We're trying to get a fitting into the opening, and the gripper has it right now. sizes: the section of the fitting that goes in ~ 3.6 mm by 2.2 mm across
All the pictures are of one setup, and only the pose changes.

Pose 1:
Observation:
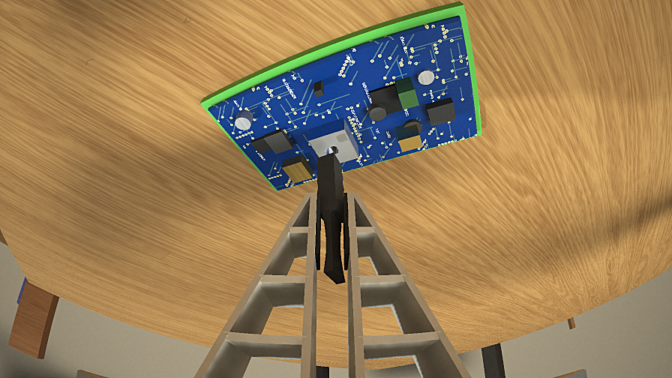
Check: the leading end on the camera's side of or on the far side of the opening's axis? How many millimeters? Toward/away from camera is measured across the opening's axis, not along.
camera's side, 4.0 mm
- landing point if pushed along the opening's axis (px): (329, 142)

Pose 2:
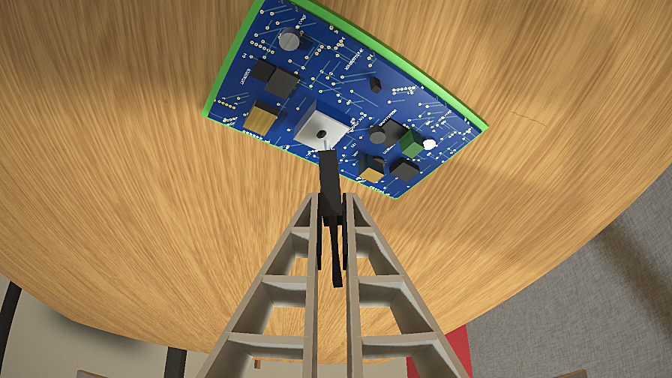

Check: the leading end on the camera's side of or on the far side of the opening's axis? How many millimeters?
far side, 1.2 mm
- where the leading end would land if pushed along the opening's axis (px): (326, 137)

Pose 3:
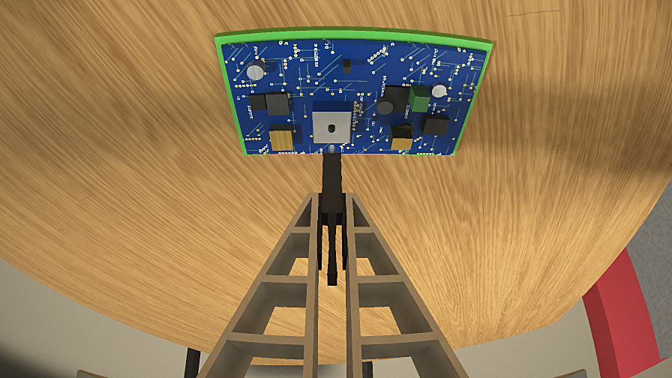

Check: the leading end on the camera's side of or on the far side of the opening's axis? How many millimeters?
0.0 mm
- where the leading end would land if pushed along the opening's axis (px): (331, 128)

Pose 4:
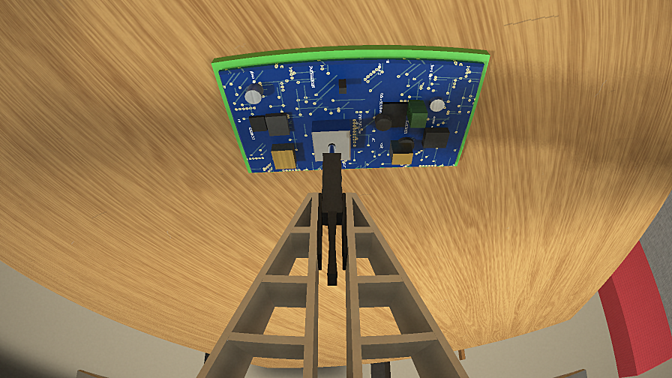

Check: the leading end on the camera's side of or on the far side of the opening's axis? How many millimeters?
camera's side, 6.0 mm
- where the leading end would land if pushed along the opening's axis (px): (331, 135)

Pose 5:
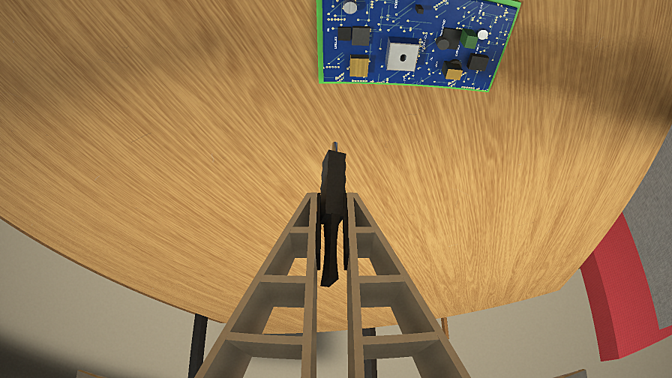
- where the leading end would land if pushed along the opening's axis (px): (333, 60)

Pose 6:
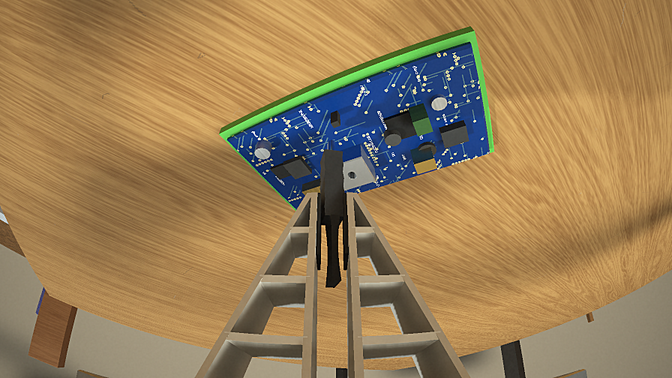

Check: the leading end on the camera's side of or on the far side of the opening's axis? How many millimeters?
camera's side, 17.2 mm
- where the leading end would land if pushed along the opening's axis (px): (331, 142)

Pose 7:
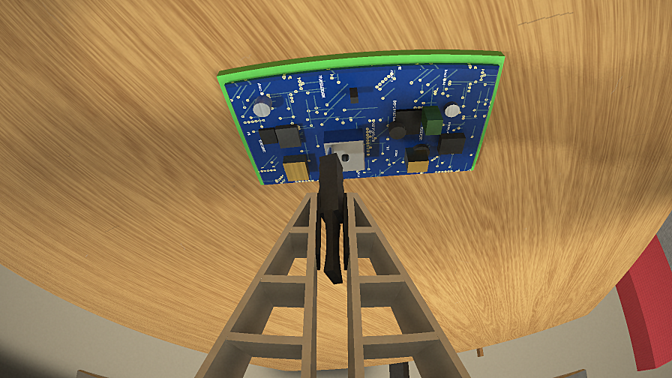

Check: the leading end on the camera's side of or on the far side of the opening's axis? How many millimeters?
camera's side, 5.1 mm
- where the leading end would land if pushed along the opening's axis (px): (330, 148)

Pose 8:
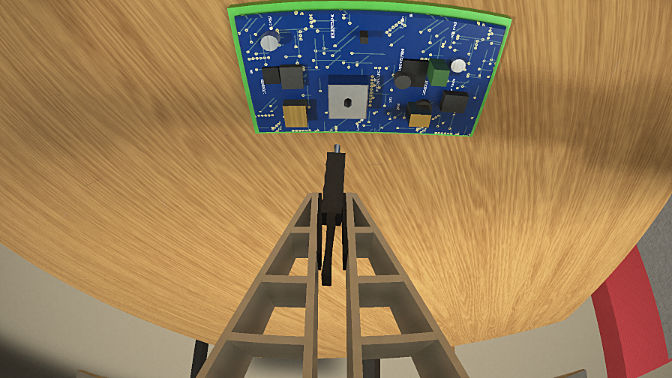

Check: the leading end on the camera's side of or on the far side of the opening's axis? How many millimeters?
far side, 8.7 mm
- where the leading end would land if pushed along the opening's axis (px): (337, 121)
